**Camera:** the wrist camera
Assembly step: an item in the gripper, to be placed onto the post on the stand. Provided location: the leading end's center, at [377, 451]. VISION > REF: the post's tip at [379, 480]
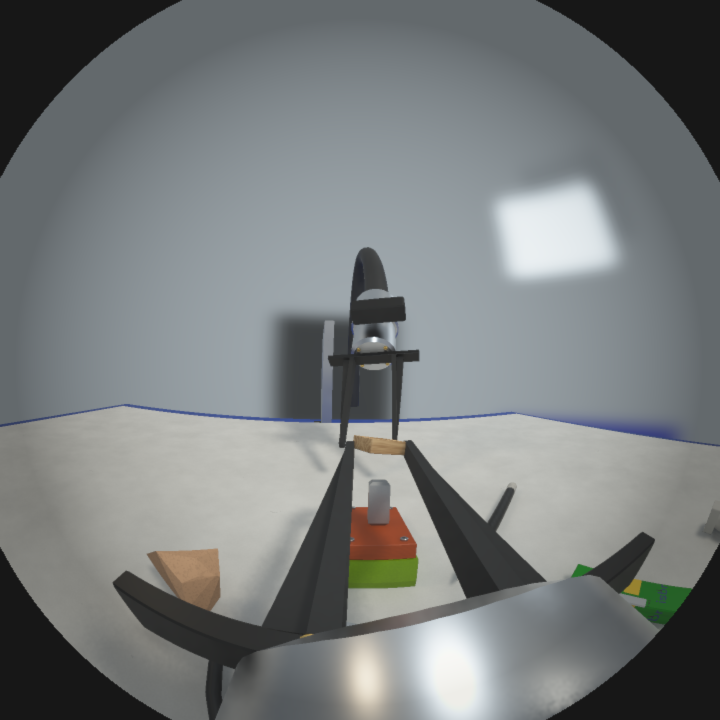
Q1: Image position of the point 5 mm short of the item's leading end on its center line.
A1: [378, 443]
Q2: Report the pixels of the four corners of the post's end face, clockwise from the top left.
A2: [372, 479], [385, 479], [386, 481], [372, 481]
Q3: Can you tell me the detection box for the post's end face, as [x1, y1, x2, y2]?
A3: [372, 479, 386, 481]
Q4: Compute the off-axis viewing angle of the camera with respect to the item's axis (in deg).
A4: 85
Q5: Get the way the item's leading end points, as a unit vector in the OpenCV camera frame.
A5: [-0.14, 0.96, -0.25]
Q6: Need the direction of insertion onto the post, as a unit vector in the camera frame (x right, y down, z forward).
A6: [-0.02, 0.96, -0.29]
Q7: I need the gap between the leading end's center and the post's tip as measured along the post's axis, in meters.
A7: 0.0179
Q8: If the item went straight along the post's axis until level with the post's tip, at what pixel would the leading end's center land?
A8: [376, 481]
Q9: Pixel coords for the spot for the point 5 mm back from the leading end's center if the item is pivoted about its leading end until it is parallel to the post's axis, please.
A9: [377, 443]
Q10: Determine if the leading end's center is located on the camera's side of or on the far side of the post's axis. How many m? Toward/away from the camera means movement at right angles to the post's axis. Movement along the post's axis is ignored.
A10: Hard to tell from this view: probably between 0.0110 m to the camera's side and 0.0040 m to the far side. A closer look or another angle would help.
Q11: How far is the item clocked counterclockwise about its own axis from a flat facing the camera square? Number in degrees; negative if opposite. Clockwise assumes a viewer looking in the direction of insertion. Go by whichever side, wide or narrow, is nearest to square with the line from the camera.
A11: 32
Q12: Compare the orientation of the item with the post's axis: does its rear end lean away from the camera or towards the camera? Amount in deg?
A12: 1° towards
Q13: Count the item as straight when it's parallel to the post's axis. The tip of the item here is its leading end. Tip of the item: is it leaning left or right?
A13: Left.
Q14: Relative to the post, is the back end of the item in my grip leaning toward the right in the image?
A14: Yes
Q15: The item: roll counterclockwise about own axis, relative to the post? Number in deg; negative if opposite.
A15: 27
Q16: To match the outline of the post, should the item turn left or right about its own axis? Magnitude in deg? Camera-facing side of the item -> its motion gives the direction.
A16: 27° left
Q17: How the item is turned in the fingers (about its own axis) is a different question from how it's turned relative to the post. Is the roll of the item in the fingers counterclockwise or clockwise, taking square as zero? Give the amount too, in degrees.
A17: 27° counterclockwise
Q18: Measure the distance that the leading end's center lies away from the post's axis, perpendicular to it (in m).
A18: 0.0031
